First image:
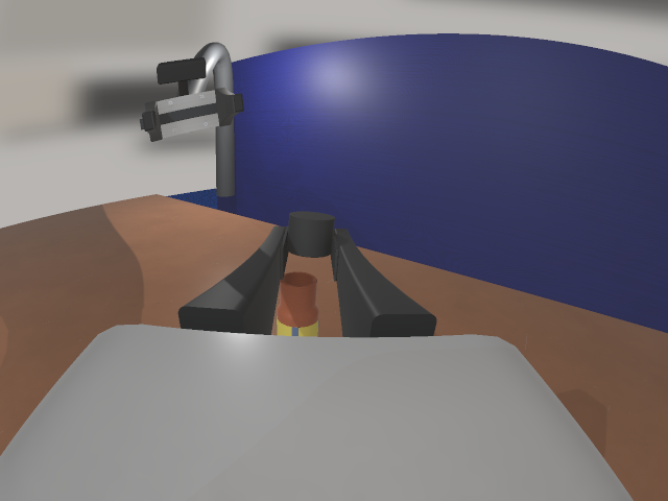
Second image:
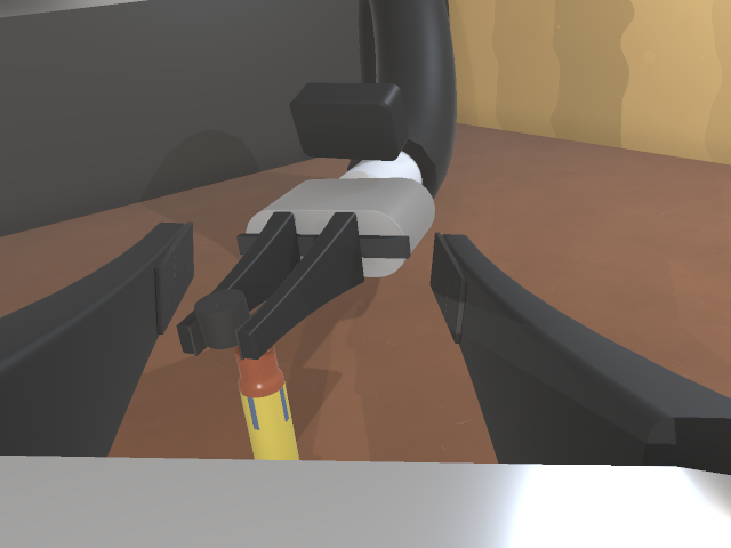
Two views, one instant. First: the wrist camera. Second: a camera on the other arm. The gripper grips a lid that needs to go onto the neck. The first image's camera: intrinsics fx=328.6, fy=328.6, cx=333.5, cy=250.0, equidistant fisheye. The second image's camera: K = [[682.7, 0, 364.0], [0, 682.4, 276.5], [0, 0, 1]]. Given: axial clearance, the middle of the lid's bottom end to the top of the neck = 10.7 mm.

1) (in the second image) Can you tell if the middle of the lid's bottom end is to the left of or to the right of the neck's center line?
left
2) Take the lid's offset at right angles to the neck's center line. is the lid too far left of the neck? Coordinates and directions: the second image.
yes
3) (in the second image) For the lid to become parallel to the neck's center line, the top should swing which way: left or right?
right
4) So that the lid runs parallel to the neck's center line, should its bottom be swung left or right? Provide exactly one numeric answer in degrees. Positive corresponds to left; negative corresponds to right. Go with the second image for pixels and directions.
4.2
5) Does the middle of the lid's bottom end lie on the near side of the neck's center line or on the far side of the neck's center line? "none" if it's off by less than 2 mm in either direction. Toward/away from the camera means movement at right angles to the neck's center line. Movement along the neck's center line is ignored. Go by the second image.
near side
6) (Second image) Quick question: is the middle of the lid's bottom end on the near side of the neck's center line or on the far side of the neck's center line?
near side
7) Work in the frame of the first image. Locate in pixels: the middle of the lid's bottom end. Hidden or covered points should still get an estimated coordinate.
(309, 250)
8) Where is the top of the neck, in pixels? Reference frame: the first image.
(298, 278)
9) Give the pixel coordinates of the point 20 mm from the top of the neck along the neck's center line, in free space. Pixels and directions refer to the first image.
(299, 238)
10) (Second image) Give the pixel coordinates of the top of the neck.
(254, 346)
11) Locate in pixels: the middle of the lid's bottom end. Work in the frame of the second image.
(229, 336)
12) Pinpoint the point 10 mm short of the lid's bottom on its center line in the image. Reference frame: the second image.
(223, 316)
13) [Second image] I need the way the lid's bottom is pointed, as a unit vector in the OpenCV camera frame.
[0.18, 0.89, 0.42]
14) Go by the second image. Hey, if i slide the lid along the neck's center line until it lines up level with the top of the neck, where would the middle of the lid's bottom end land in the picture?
(234, 357)
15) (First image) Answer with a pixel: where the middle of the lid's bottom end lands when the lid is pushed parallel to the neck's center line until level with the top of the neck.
(308, 271)
